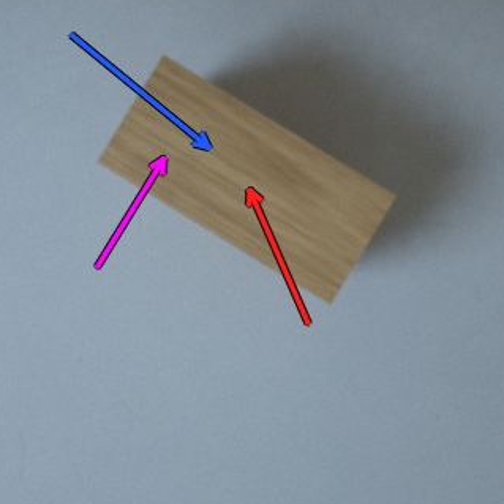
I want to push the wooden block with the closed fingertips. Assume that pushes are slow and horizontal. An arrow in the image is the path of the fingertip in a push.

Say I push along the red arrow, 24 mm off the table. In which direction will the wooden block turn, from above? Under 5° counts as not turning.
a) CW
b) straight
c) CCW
c
